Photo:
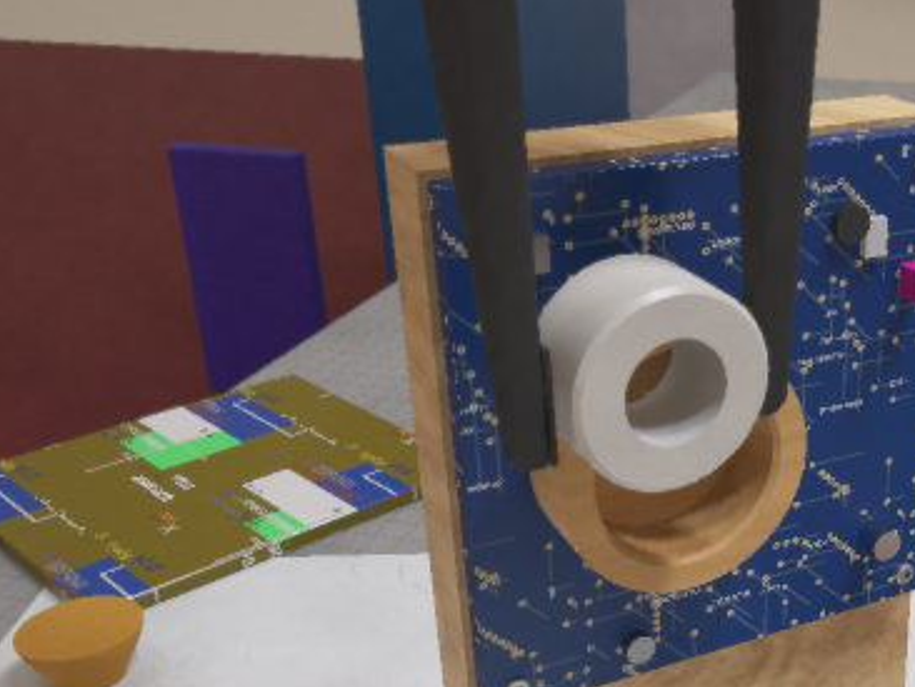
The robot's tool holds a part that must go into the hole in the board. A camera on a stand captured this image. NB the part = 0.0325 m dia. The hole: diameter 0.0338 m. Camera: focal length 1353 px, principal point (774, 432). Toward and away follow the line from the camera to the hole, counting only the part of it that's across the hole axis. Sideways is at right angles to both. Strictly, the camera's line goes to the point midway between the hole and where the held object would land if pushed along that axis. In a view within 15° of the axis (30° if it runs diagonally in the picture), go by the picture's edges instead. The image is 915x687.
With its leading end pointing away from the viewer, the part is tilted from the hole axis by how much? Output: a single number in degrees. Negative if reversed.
-1
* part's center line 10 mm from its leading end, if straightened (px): (651, 376)
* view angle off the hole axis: 36°
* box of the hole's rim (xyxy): [597, 378, 775, 560]
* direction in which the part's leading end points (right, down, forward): [-0.52, -0.37, 0.77]
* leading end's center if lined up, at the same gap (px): (694, 475)
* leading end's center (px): (624, 354)
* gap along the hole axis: 2 mm
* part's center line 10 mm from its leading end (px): (653, 375)
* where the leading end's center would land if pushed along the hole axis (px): (620, 350)
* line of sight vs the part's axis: 32°
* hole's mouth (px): (689, 471)
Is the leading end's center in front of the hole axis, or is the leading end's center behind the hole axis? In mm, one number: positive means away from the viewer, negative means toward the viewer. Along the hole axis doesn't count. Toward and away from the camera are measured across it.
-26
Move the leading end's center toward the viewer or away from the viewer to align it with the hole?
away
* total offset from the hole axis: 27 mm
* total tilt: 2°
